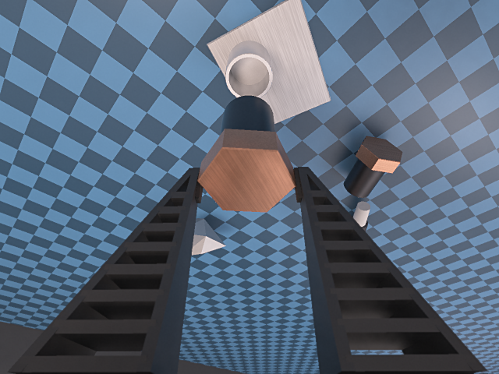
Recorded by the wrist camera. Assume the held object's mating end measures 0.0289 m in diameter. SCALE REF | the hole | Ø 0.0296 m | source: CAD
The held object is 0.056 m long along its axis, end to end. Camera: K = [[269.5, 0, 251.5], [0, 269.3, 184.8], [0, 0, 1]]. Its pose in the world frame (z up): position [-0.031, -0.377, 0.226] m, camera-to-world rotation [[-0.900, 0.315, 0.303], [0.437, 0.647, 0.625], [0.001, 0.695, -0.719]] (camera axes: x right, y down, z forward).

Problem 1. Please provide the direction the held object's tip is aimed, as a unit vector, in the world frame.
[0.00, 0.00, -1.00]

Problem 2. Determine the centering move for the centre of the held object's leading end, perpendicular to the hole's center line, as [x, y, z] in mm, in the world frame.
[0.1, 0.1, 0.0]

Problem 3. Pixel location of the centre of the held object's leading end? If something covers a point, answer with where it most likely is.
(248, 117)

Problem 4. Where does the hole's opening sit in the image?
(249, 78)

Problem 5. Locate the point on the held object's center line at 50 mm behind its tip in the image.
(247, 175)

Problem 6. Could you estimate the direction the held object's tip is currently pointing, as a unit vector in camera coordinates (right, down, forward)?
[0.00, -0.69, 0.72]

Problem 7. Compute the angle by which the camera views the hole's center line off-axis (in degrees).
22 degrees

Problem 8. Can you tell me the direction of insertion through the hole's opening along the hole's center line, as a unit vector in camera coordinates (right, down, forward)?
[0.00, -0.69, 0.72]

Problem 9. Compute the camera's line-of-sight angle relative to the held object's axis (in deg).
30 degrees

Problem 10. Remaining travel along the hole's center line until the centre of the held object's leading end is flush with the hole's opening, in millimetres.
55.5 mm

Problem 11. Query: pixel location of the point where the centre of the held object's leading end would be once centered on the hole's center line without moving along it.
(248, 117)

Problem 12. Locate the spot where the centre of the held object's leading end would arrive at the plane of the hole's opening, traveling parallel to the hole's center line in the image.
(249, 78)
